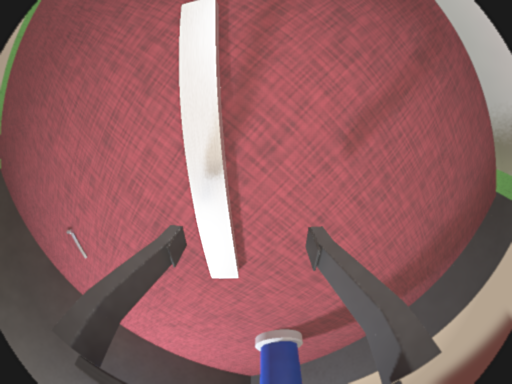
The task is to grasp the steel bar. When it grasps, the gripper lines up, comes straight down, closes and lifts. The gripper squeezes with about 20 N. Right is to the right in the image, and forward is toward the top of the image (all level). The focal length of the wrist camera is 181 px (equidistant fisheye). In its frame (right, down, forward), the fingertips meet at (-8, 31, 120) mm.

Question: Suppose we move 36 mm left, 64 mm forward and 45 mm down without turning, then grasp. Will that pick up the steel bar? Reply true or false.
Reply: true

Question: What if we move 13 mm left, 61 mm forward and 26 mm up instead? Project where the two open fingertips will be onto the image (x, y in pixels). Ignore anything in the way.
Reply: (128, 160) and (307, 153)

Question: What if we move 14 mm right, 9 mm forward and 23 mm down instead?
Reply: (209, 211) and (318, 211)

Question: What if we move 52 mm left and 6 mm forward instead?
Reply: (128, 223) and (230, 230)

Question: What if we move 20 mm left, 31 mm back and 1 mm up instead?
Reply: (170, 264) and (274, 270)
